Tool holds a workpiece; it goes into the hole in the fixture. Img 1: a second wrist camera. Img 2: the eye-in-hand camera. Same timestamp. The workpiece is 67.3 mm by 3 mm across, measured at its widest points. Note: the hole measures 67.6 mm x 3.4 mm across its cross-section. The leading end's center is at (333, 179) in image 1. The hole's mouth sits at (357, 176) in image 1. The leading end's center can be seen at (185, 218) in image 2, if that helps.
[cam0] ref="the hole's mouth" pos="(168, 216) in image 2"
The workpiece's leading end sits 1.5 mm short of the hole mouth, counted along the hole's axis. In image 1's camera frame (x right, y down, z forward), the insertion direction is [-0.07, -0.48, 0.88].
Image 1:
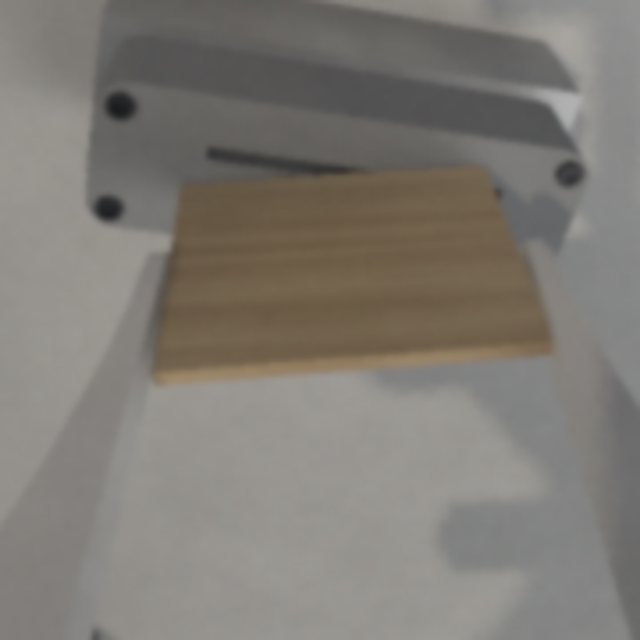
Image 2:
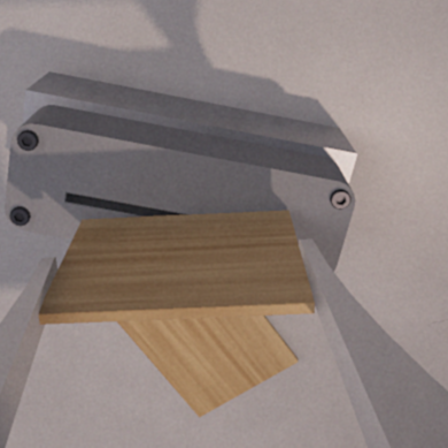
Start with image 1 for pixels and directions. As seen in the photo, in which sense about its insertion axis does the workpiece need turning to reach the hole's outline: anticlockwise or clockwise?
clockwise

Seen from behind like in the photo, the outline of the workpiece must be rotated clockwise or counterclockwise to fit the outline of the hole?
clockwise

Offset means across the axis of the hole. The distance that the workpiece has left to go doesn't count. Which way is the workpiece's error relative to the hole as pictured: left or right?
Left

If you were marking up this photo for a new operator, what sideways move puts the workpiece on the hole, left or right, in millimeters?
Right, 5.5 mm

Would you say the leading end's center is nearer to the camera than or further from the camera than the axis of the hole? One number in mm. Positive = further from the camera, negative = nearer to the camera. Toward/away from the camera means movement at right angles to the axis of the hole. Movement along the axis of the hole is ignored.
-1.0

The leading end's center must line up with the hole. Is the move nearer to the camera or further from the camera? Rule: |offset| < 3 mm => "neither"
neither
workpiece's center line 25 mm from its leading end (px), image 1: (342, 249)
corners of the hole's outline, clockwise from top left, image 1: (208, 147), (502, 190), (497, 202), (206, 160)
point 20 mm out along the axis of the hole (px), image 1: (366, 229)
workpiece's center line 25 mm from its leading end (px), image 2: (181, 254)
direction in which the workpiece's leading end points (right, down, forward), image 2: [0.01, -0.34, 0.94]
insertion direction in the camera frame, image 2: [0.01, -0.34, 0.94]
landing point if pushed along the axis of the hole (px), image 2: (185, 217)
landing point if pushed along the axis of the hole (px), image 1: (333, 176)
